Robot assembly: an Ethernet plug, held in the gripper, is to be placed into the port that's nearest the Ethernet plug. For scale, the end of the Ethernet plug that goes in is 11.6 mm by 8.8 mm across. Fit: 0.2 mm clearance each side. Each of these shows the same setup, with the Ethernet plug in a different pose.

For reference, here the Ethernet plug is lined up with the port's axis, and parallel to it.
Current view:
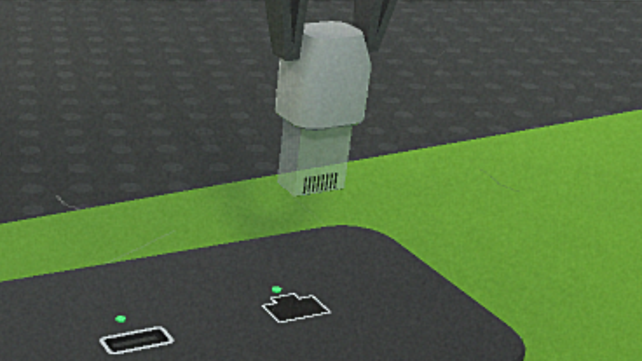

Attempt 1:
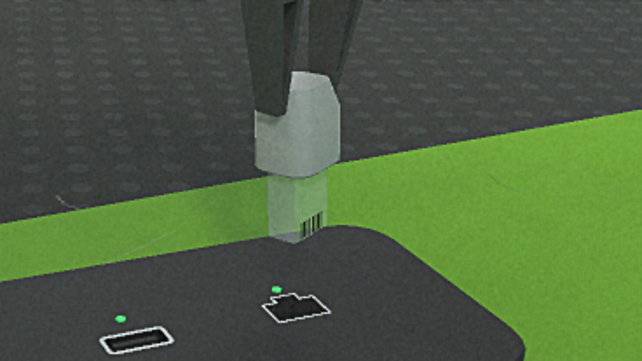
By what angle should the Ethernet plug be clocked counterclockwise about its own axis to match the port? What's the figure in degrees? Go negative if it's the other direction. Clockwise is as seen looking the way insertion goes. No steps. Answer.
-25.1
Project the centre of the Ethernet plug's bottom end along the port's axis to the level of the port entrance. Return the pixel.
(289, 303)

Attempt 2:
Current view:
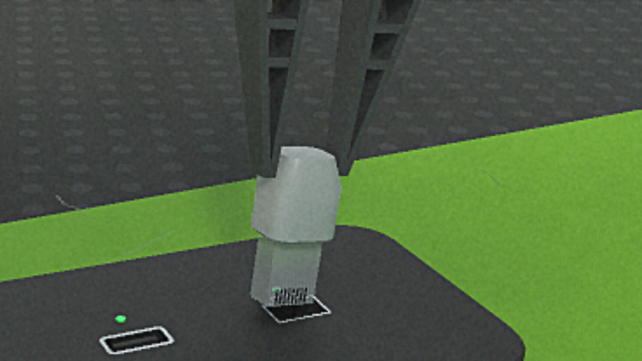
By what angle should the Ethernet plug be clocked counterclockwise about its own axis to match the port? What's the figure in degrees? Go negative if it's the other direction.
0.0
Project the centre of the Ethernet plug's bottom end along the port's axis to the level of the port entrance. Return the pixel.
(280, 307)

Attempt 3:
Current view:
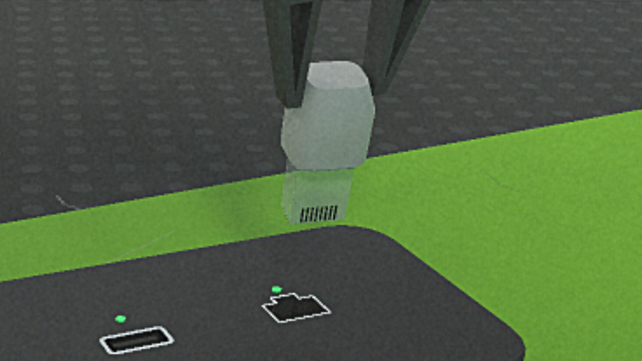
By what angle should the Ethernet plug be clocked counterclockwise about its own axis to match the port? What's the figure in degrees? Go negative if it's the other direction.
+12.0
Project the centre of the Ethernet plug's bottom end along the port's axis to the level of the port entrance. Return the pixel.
(301, 305)

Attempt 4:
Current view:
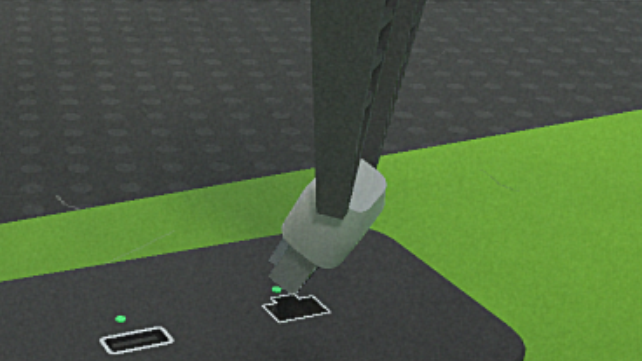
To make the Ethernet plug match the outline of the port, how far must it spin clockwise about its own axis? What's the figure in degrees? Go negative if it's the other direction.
+32.9
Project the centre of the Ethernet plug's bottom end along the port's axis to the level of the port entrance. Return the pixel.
(290, 315)

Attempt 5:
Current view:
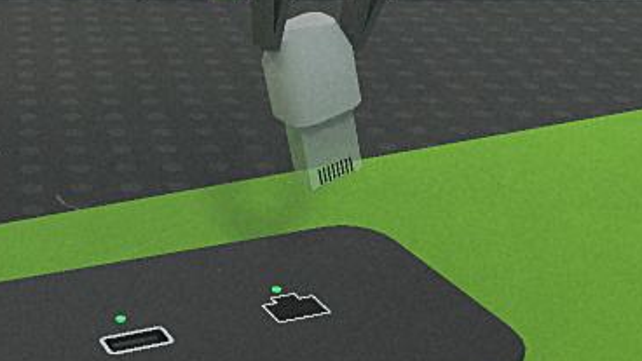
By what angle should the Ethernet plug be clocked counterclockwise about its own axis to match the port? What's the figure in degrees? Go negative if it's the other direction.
+1.5
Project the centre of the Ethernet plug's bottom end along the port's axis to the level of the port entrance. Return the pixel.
(312, 305)

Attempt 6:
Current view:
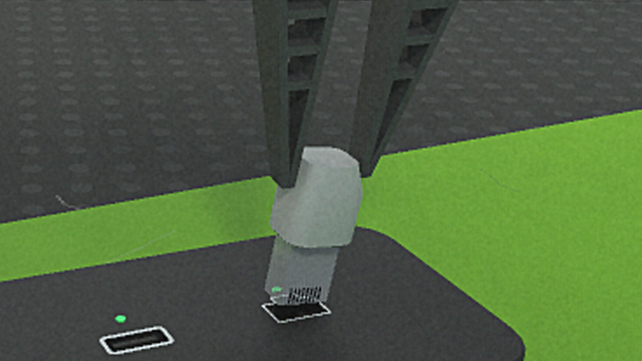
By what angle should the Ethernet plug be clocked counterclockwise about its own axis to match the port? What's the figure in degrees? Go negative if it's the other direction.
+1.6
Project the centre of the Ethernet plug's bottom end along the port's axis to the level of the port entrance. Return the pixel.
(293, 305)

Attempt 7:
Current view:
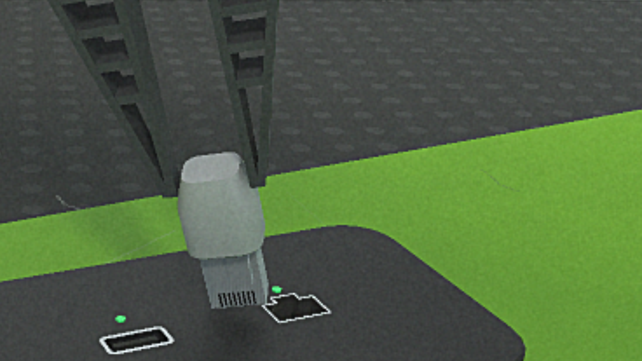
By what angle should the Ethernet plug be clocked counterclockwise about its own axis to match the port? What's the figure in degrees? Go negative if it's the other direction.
+32.6
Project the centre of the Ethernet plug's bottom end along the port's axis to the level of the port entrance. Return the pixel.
(239, 312)
